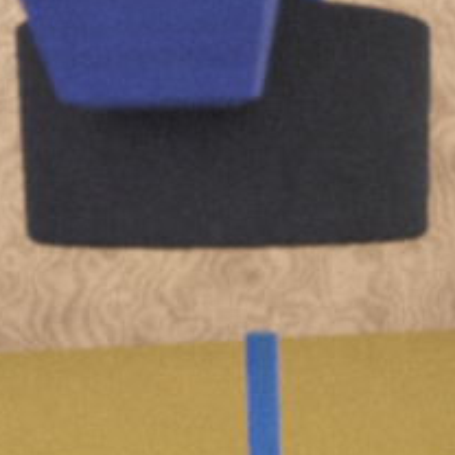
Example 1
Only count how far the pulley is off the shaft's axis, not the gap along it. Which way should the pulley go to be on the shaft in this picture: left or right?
right
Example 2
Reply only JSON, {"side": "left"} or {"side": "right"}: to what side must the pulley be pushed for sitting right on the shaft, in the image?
{"side": "right"}
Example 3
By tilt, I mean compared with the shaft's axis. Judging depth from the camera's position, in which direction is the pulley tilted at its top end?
Away from the camera's position
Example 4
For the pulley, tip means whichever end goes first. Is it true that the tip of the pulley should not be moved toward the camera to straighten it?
Yes
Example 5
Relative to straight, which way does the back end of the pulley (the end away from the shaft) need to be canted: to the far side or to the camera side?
Camera side
